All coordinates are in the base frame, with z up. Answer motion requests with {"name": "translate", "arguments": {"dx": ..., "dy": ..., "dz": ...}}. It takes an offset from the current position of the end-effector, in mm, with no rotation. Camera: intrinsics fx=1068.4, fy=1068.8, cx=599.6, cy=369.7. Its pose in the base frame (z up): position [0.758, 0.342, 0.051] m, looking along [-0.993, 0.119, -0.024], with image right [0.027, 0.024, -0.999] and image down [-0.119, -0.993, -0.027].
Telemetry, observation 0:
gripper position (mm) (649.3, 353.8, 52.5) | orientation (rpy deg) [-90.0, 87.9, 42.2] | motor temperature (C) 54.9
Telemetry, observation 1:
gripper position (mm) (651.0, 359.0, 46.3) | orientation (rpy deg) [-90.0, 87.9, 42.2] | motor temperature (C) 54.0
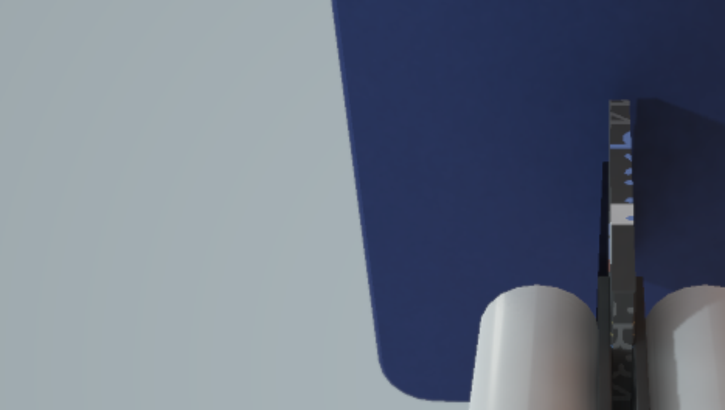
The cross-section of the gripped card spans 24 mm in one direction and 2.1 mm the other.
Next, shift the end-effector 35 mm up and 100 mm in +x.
{"name": "translate", "arguments": {"dx": 100.0, "dy": 0.0, "dz": 35.0}}
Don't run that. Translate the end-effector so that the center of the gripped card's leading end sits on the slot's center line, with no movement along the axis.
{"name": "translate", "arguments": {"dx": -6.9, "dy": -6.2, "dz": 0.6}}
